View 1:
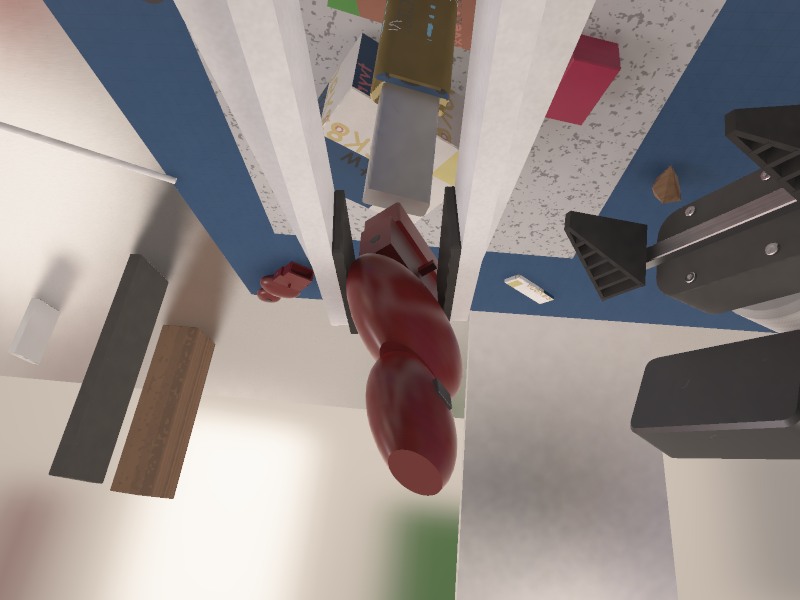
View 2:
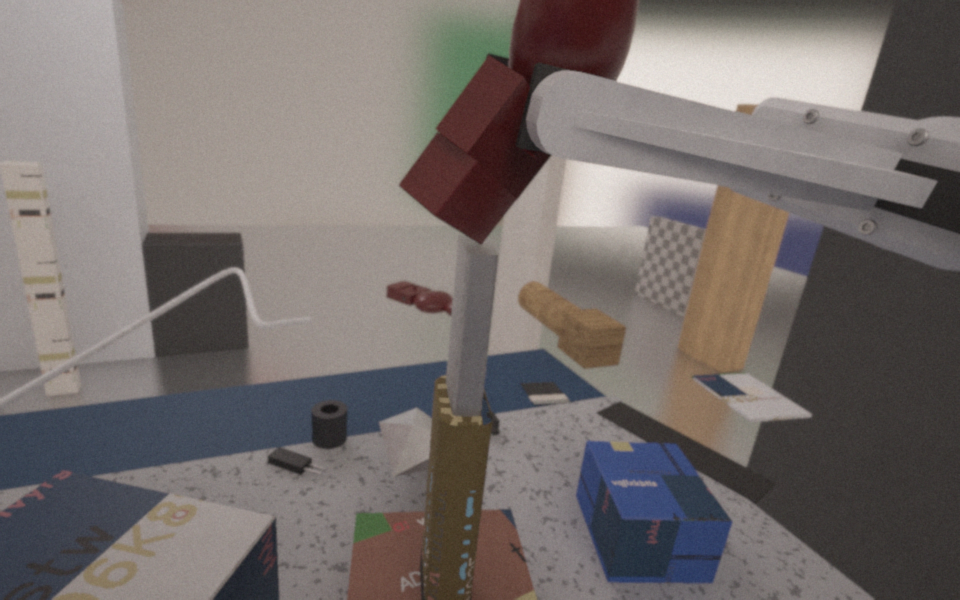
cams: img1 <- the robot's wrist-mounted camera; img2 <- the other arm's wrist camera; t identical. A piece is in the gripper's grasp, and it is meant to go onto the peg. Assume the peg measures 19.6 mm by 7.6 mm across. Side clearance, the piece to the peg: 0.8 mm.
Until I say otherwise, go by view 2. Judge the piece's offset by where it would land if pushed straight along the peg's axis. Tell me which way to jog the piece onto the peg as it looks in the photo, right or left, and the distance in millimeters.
Right, 8.8 millimeters

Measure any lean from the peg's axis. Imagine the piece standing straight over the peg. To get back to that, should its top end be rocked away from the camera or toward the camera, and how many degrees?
Toward the camera, 7 degrees.

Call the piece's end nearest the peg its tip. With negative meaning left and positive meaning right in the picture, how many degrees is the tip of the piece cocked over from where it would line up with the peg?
-33°

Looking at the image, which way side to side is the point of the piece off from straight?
Left

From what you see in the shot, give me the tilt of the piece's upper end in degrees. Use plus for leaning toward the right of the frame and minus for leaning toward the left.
33°

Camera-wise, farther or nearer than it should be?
Nearer

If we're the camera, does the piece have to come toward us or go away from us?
away from us
